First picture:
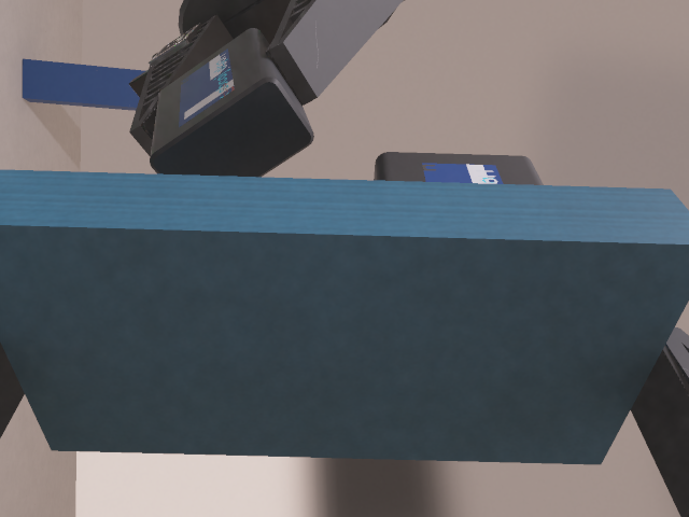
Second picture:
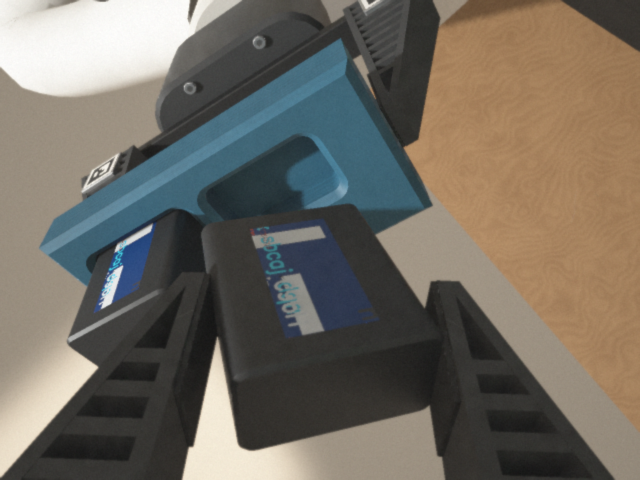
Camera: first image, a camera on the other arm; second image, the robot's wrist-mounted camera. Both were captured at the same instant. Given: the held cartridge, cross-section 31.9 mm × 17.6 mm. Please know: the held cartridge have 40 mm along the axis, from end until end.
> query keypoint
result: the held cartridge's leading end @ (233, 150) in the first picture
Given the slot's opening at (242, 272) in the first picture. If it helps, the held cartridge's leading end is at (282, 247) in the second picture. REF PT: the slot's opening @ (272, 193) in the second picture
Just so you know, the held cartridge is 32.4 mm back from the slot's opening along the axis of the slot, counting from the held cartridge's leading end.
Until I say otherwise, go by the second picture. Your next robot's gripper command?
Tilt the held cartridge's back end 11.6° left and 4.1° away from the camera, pivoting on its leading end. Roll it 32.1° counterclockwise, as seen from its back end. Move the held cartridge 1.9 mm left and 8.1 mm away from the camera. Then guide it straight in.
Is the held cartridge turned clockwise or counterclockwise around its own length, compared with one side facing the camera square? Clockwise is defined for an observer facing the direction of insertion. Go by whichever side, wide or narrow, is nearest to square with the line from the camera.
Clockwise
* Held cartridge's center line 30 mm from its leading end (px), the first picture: (226, 99)
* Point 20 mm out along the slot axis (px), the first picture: (256, 207)
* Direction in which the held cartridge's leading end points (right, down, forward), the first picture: [0.20, 0.56, -0.80]
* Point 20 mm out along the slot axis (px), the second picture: (273, 241)
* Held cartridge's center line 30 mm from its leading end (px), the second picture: (324, 350)
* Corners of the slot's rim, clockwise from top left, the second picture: (199, 198), (307, 135), (345, 189), (242, 245)
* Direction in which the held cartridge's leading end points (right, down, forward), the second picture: [-0.27, -0.54, 0.80]
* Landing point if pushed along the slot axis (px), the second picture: (279, 166)
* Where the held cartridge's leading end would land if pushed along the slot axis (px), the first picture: (203, 244)
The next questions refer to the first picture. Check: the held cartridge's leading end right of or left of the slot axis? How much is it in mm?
Left, 7.4 mm
